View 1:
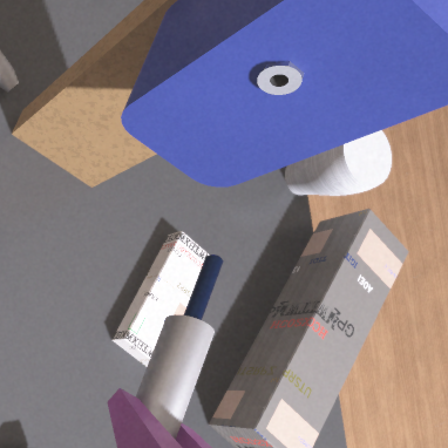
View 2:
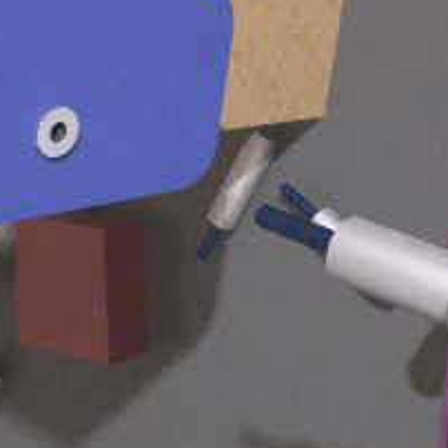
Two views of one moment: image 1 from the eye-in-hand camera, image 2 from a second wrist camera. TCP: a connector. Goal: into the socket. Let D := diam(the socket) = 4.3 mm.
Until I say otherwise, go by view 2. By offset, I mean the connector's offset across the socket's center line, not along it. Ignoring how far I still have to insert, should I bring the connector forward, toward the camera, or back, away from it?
I should bring it back.
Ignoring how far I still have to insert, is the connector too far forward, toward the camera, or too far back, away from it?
It's too far forward.
